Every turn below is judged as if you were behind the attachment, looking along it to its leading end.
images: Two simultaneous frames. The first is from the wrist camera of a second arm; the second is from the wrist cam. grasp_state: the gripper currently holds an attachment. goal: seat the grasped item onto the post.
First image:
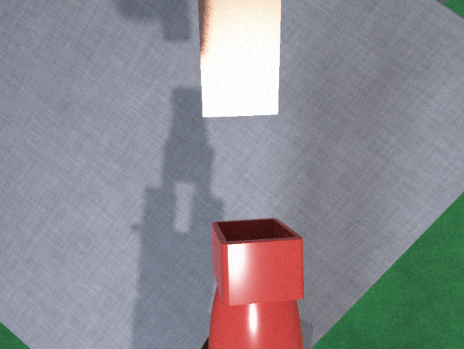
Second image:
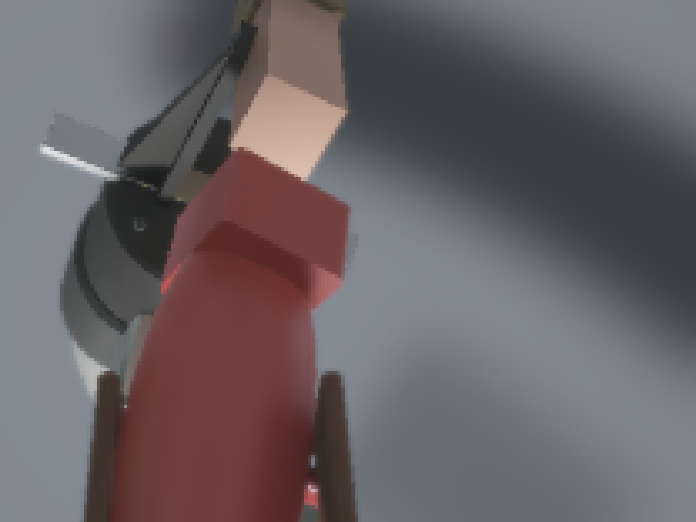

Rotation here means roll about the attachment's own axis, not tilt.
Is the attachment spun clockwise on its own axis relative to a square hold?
yes
